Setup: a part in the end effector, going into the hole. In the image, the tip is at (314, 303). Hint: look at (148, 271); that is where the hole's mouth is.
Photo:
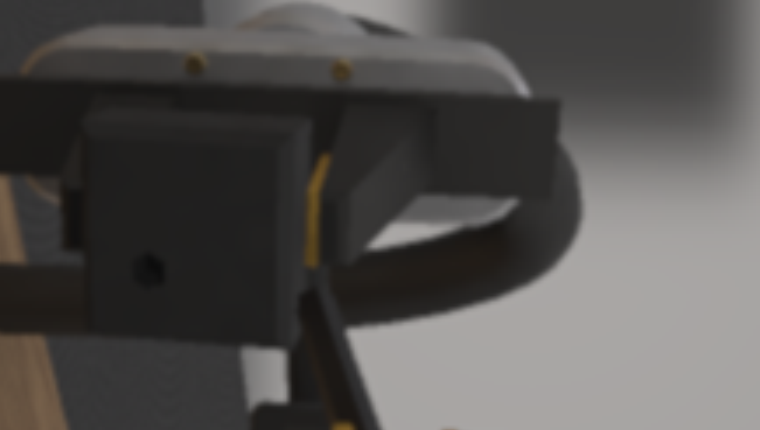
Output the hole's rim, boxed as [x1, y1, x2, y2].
[132, 253, 165, 289]
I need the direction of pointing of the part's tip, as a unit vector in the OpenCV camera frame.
[-0.31, -0.37, 0.88]
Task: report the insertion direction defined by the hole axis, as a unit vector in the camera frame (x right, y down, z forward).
[-0.01, -0.21, 0.98]
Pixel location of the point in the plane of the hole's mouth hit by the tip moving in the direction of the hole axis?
(330, 273)
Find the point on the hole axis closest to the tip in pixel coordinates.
(118, 300)
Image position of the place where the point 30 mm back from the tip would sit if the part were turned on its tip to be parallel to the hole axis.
(272, 382)
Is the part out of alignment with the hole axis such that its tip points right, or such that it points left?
Left
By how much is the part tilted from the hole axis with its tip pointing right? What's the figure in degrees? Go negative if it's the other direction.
-17.1
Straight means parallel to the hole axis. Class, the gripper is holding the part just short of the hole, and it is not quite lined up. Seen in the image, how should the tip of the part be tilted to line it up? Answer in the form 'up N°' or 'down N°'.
down 10.1°
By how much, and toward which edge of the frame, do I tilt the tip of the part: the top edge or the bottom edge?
10.1° toward the bottom edge
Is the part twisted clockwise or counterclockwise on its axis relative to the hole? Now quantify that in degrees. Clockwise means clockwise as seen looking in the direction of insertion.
Clockwise, 5.1°
